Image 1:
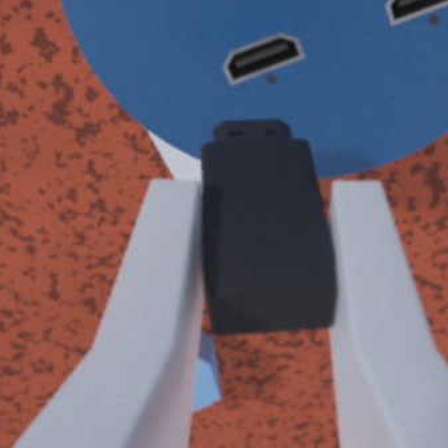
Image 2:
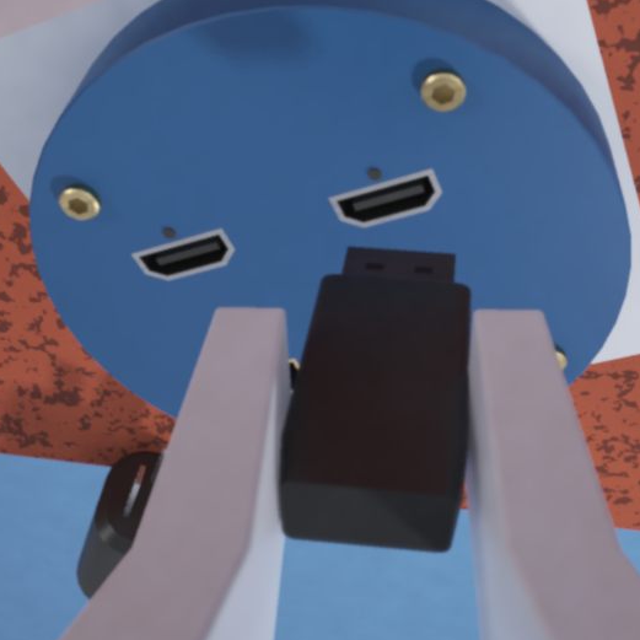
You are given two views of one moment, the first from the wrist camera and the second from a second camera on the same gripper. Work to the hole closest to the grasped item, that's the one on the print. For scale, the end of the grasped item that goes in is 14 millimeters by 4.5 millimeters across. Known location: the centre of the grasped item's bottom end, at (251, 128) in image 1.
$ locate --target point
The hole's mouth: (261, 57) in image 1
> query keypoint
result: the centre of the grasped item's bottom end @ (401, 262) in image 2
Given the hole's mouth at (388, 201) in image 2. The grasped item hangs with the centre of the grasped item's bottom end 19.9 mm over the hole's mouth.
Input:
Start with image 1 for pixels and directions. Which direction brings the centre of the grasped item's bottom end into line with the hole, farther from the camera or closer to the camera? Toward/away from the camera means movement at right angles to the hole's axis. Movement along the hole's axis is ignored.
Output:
Closer
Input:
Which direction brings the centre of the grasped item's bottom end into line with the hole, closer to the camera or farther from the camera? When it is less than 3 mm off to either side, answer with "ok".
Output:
Closer
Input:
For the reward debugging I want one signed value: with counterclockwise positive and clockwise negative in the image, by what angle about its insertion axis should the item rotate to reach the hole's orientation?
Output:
22°
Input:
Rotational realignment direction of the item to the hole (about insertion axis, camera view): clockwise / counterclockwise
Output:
counterclockwise
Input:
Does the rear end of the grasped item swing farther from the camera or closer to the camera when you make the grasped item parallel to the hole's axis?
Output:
Closer
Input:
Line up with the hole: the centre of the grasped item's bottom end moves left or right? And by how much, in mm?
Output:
2.8 mm right
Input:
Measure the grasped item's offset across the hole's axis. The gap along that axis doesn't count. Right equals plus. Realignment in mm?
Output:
2.8 mm
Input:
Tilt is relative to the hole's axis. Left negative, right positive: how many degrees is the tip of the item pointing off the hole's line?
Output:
-3°
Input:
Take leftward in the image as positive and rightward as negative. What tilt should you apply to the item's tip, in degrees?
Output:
-3°
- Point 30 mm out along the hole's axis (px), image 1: (268, 132)
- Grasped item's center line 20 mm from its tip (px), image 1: (260, 204)
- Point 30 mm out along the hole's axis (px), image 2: (377, 346)
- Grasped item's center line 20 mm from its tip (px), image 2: (386, 367)
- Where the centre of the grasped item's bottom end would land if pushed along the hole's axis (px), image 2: (405, 173)
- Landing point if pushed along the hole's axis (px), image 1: (249, 80)
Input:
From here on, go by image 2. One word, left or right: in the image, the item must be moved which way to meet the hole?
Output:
left
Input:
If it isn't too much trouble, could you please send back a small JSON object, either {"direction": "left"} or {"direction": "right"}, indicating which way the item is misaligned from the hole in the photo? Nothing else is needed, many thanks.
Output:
{"direction": "right"}
